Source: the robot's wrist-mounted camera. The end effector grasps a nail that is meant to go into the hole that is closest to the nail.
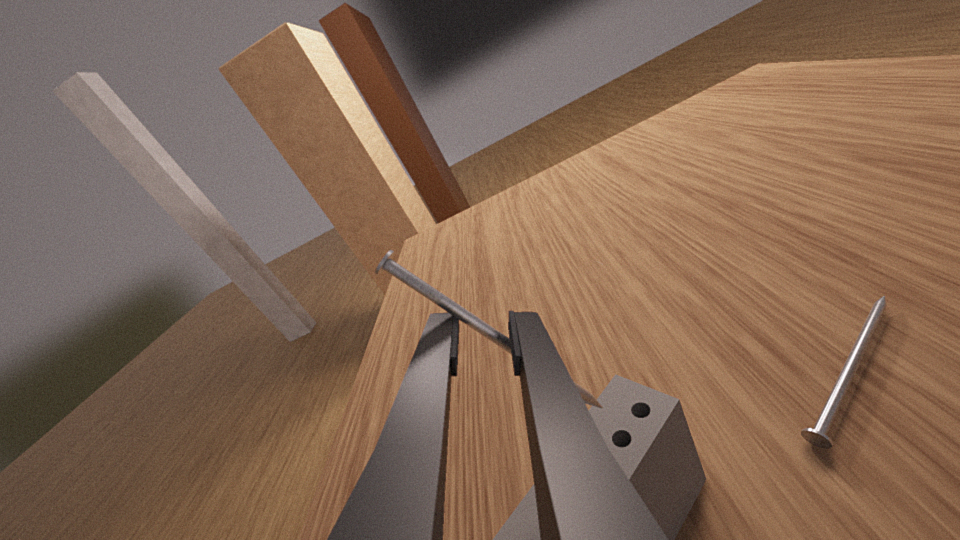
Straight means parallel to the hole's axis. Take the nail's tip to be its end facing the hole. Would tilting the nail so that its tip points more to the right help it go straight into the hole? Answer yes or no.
no
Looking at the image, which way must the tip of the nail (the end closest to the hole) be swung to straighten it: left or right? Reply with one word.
left
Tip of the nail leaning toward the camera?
Yes
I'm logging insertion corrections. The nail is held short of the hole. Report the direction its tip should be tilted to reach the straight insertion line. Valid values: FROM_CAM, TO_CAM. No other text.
FROM_CAM
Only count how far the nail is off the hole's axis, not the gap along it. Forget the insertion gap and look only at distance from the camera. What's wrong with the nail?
Too far from the camera.
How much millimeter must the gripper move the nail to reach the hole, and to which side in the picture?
1.2 mm to the right
